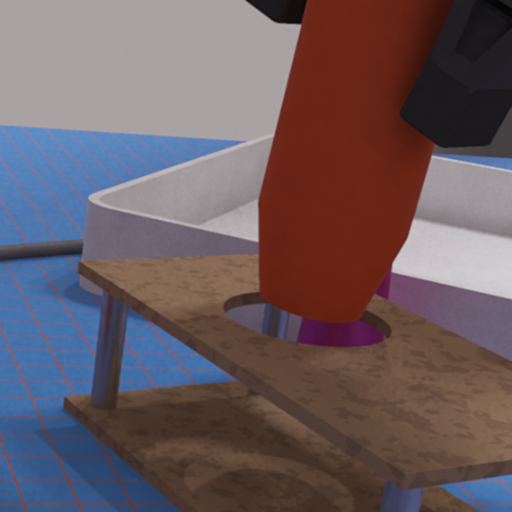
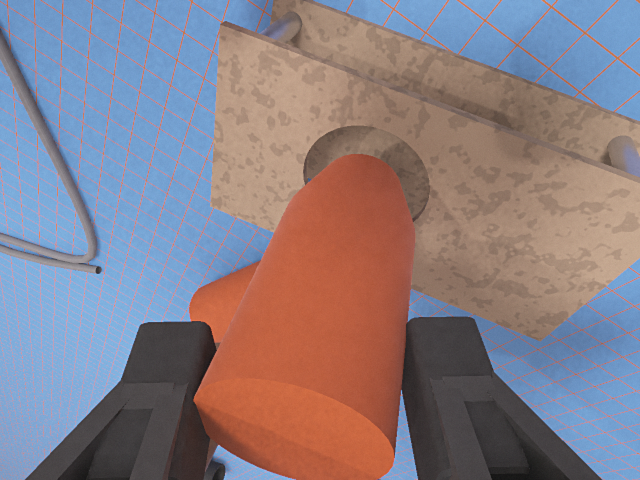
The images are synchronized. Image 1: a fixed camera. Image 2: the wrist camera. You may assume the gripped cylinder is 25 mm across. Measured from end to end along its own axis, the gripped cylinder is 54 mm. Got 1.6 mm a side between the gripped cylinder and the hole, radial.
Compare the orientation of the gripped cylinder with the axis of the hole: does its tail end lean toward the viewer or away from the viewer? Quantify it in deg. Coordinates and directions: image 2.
toward, 3.3 degrees
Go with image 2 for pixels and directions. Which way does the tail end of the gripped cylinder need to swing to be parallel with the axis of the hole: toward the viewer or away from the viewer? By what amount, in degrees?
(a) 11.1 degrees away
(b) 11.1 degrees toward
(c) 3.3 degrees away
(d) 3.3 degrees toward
c
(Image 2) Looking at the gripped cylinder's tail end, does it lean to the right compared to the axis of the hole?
yes
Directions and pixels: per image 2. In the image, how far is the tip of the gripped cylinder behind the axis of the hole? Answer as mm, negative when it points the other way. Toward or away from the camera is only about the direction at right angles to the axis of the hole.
0
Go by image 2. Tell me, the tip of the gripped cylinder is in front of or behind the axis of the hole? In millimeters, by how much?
0 mm
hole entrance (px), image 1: [306, 317]
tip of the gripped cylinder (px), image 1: [310, 302]
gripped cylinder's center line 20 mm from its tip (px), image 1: [340, 188]
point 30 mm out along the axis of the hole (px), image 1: [336, 141]
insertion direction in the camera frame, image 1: [-0.10, 0.94, 0.32]
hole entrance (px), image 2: [363, 185]
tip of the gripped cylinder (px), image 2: [360, 190]
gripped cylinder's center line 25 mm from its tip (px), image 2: [337, 270]
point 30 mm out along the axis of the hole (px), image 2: [321, 283]
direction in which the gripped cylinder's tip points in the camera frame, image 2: [0.22, -0.64, 0.74]
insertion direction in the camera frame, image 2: [0.31, -0.65, 0.70]
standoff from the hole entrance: 3 mm
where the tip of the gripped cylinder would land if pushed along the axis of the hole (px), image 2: [363, 183]
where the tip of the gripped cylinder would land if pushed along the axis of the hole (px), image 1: [307, 317]
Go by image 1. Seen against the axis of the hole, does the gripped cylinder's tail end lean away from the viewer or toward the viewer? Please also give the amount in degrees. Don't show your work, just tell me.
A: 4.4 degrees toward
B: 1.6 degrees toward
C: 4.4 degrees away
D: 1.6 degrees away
B
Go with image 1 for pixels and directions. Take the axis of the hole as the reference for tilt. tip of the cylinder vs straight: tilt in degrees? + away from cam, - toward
+1.6°
